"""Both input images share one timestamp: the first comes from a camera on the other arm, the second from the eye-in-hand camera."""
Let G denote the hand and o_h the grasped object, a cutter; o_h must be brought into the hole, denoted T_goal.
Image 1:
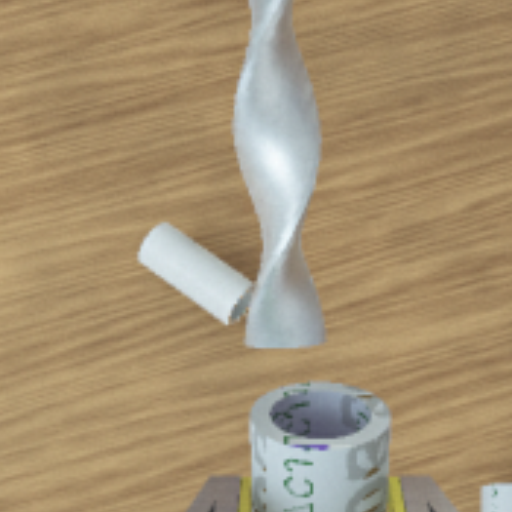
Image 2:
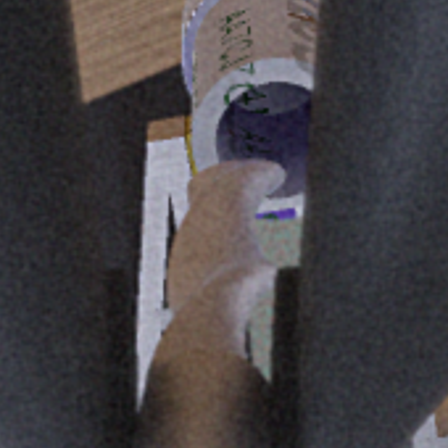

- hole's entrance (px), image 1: (320, 413)
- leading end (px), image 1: (286, 342)
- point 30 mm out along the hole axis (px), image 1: (323, 222)
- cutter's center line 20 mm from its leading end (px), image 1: (280, 207)
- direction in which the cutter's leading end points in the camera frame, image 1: [0.04, 0.95, 0.30]
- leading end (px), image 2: (235, 182)
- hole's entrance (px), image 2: (277, 141)
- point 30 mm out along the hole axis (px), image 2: (286, 254)
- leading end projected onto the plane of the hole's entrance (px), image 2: (234, 141)
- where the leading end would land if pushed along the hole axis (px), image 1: (286, 410)

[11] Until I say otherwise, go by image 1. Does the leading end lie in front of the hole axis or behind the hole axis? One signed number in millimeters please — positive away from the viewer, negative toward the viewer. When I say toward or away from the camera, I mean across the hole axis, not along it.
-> 1

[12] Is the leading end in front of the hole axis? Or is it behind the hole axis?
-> behind

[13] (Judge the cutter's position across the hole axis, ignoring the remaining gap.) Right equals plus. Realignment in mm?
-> 5 mm

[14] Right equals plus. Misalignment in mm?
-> -5 mm

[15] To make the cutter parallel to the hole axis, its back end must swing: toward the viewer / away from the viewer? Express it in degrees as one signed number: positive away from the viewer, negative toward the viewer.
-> -6.0

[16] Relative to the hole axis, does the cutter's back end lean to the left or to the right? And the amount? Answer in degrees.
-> left, 2.3 deg

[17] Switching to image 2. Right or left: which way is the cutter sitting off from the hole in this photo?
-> left

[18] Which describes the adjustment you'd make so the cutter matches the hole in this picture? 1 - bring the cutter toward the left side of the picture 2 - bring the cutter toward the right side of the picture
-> 2

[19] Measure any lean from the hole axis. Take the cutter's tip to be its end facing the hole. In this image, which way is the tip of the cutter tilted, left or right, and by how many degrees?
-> Right, 2.9 degrees

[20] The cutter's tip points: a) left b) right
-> b

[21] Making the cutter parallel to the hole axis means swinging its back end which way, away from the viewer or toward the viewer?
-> away

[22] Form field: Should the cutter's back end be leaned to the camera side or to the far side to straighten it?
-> The back end should be leaned 5.7° to the far side.
